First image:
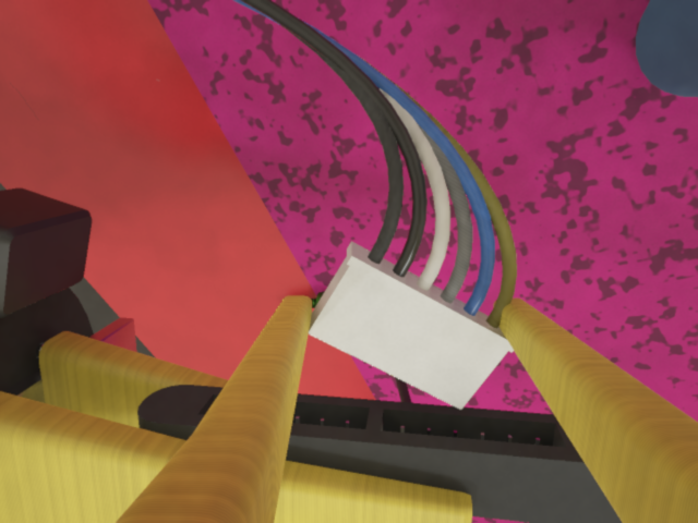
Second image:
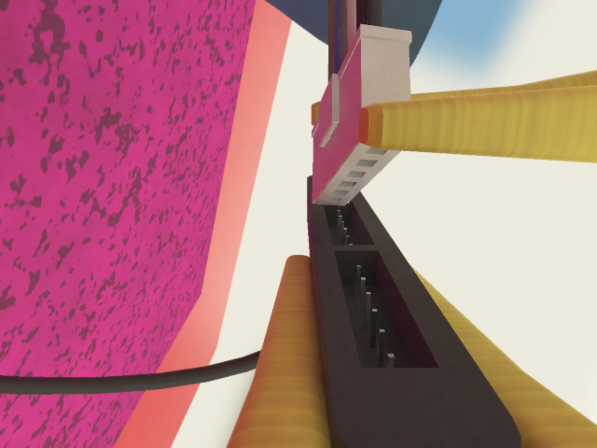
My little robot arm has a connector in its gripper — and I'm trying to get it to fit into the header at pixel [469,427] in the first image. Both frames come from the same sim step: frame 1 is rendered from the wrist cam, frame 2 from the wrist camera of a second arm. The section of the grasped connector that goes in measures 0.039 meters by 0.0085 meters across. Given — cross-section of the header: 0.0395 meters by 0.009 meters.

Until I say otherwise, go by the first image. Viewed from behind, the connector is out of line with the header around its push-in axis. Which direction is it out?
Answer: Counterclockwise

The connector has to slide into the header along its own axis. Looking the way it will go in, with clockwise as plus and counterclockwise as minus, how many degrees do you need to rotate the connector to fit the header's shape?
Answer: +9°

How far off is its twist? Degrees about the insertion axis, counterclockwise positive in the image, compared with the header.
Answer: +9

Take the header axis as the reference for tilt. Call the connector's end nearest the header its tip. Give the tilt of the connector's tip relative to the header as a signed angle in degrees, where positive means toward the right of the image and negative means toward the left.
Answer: -30°

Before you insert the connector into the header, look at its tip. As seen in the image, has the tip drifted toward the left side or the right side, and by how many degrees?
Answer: The left side, 30 degrees

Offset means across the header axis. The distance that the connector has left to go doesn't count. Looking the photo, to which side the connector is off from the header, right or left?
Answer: Left

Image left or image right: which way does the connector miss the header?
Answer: Image left
